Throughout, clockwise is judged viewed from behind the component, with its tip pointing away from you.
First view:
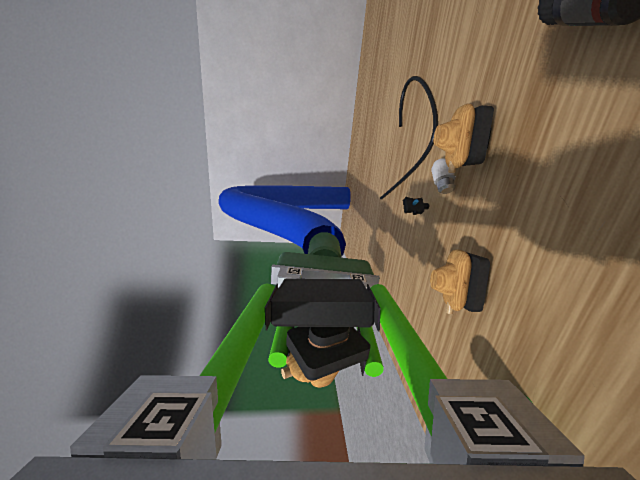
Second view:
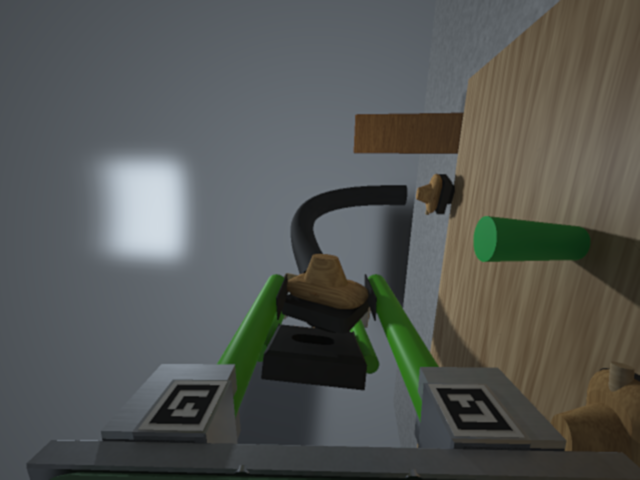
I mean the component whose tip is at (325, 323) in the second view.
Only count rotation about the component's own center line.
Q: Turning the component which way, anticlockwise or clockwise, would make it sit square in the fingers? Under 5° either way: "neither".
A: Anticlockwise
